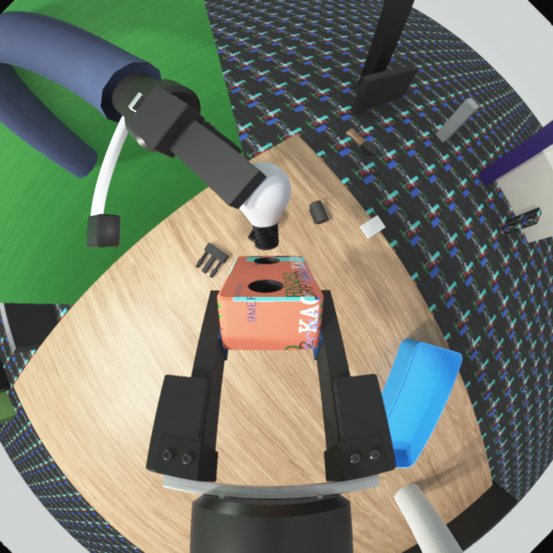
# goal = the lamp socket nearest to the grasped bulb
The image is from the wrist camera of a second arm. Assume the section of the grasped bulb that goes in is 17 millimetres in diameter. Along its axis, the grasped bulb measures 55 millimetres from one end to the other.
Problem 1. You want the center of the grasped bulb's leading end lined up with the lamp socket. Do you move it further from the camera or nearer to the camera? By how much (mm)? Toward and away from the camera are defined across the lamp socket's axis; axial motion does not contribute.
Unclear from this view: somewhere between 0.0 mm and 12.0 mm further. I'd look again from closer, or from another side.

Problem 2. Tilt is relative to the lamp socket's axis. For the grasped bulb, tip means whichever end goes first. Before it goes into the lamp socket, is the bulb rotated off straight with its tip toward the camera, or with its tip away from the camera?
It's rotated with its tip away from the camera.

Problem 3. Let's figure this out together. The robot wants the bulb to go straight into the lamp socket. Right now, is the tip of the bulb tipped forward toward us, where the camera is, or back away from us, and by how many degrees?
Back away from us, 17 degrees.

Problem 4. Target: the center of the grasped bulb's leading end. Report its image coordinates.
[266, 244]

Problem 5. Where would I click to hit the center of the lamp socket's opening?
[267, 260]

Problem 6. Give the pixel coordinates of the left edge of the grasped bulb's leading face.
[255, 245]

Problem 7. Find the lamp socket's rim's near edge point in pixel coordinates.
[267, 264]

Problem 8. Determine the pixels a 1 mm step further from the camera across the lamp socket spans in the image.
0.4

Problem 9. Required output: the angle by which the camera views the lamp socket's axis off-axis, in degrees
74 degrees

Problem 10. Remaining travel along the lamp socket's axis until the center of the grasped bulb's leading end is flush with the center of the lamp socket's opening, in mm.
12.5 mm

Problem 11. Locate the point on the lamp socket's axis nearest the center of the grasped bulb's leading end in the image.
[266, 243]
